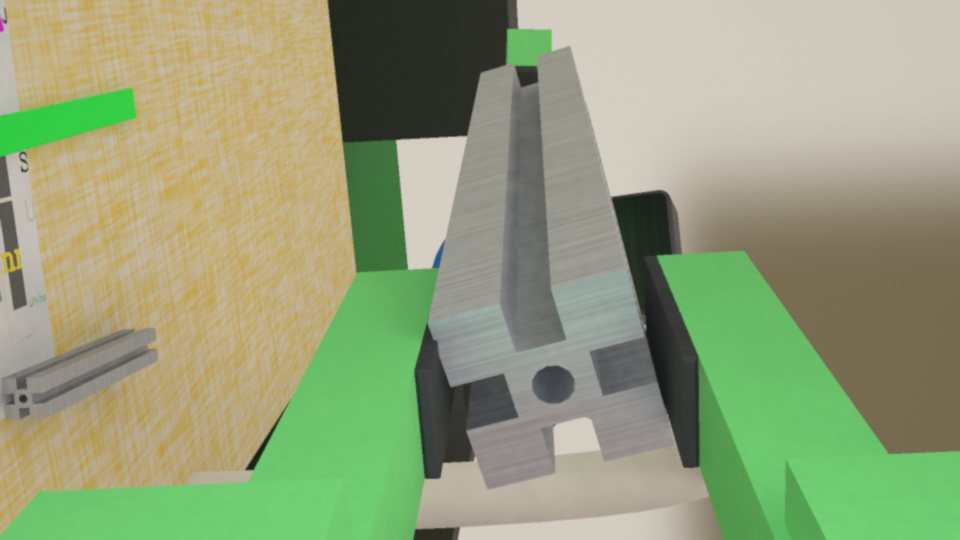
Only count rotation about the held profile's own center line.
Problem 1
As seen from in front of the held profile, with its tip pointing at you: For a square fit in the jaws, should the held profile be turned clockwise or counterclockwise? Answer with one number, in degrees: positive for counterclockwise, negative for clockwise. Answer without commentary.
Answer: 13

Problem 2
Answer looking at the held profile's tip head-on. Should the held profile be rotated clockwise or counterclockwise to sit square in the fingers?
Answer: Counterclockwise

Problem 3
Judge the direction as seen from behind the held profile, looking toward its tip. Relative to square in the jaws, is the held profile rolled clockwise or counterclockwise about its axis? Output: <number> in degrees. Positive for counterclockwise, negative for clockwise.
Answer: 13
